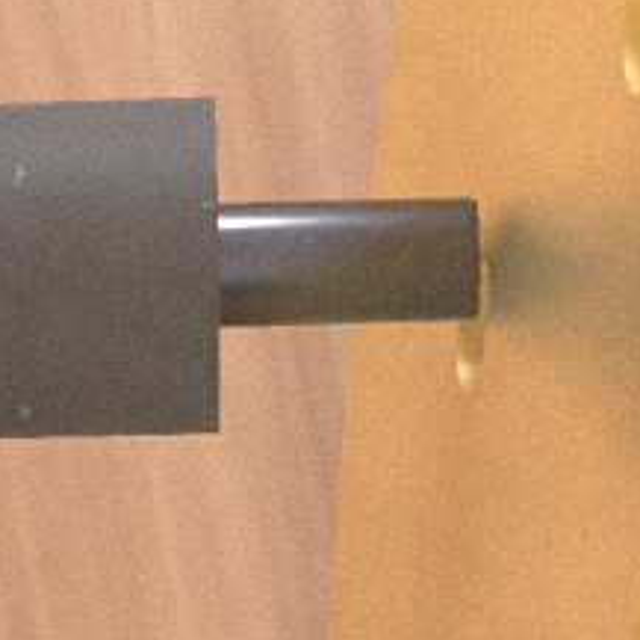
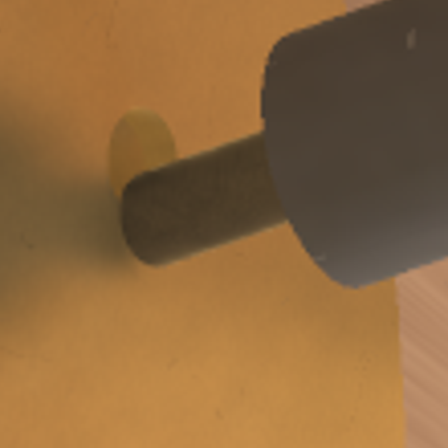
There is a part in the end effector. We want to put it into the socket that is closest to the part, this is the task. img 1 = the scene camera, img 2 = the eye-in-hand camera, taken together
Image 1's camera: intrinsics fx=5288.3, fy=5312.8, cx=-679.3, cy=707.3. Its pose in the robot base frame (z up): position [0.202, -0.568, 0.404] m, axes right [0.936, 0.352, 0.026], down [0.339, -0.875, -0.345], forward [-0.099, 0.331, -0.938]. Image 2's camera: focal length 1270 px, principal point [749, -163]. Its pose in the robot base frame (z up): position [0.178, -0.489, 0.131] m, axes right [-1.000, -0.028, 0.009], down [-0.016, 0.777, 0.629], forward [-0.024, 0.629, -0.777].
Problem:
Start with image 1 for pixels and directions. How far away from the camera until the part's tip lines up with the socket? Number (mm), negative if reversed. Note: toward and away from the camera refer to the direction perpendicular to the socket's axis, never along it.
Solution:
3

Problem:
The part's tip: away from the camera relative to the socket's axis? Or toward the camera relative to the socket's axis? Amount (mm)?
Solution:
3 mm toward

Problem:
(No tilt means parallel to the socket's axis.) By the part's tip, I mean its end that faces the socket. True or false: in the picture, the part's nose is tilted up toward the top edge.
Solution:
True

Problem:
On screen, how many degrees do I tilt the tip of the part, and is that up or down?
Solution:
6°, down

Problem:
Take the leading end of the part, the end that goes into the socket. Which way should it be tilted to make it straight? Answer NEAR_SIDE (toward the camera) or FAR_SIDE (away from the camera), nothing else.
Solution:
FAR_SIDE

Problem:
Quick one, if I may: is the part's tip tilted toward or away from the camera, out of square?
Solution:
Toward
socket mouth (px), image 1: [472, 321]
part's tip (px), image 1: [476, 258]
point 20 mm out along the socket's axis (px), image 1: [197, 299]
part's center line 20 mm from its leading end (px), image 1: [194, 266]
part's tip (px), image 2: [147, 221]
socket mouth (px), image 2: [143, 161]
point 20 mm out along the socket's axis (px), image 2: [336, 126]
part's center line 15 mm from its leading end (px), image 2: [296, 168]
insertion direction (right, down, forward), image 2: [-0.97, 0.20, 0.15]
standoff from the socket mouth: 1 mm
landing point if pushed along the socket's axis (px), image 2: [139, 222]
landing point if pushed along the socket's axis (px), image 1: [489, 259]

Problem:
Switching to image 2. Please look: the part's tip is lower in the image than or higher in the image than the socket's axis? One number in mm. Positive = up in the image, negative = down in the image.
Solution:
-6
